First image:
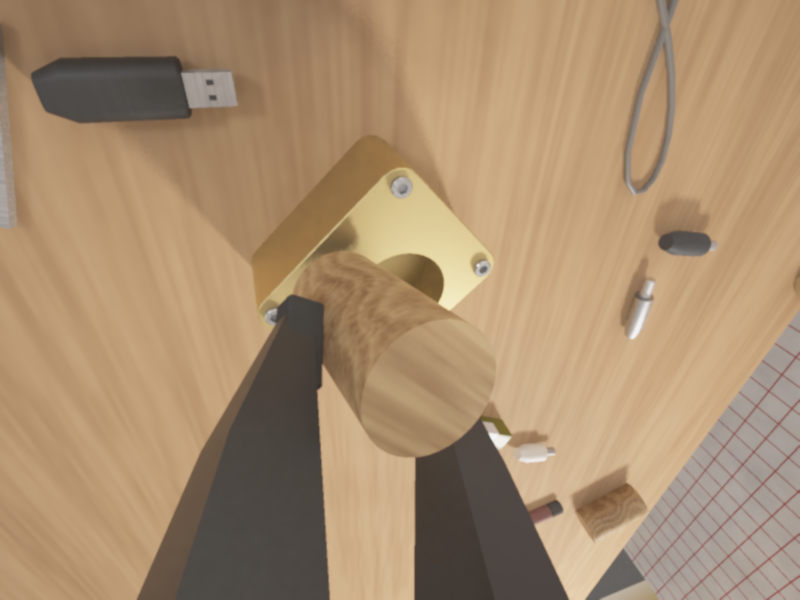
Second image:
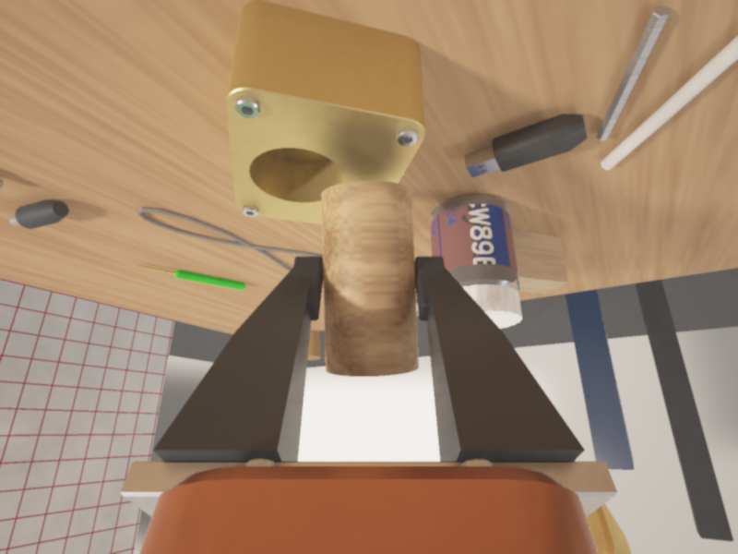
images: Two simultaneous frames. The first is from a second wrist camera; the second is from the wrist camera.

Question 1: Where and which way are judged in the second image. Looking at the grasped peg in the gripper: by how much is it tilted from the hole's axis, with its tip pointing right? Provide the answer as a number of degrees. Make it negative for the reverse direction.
-4
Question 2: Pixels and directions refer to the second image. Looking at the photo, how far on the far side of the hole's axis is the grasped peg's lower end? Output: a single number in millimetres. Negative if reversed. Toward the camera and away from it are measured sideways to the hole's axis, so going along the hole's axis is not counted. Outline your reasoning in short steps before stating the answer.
The second image: tip at (366, 194), hole at (297, 178)
The first image: tip at (340, 299), hole at (401, 294)
Let g be the gap along the axis, d the offset away from the second image's camera, and s the offset to the right in the second image
s ≈ 21.9 mm
In the second image it looks 2.5 mm out along the axis: 0.83 g + 0.56 d - 0.05 s = 2.5
In the first image it looks -15.6 mm across the axis (right is positive): 0.89 d - 0.45 s = -15.6
Solving: g = 8.7 mm, d = -6.5 mm
Final answer: -6.5
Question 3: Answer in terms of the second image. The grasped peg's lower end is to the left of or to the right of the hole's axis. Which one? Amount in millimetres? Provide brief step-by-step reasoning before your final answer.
Tip at (366, 194), hole at (297, 178)
Gap along the axis ≈ 8.7 mm
Pushed straight in, it lands at (366, 170)
Its miss has a component of 68.9 px right
Scale that way ≈ 3.15 px/mm
Offset = 68.9 / 3.15 = 21.9 mm
Final answer: Right, 21.9 mm
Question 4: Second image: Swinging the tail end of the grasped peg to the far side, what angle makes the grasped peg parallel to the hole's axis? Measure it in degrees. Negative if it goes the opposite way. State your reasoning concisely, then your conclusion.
If it were straight, the grasped peg would be seen about 58° from end-on
It's seen about 75° from end-on
Its tail end leans 75 - 58 = 17° to the far side, so its tip points to the near side
Final answer: -17
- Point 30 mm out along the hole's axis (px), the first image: (436, 356)
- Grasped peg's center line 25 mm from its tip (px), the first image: (374, 332)
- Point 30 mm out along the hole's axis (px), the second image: (290, 263)
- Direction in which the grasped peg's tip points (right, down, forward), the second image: [-0.03, -1.00, 0.07]
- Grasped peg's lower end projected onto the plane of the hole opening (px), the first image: (334, 282)
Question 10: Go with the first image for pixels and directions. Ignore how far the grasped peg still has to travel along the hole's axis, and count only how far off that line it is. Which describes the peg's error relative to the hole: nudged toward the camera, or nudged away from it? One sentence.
It's nudged toward the camera.
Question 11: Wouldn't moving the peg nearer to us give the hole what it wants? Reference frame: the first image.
No
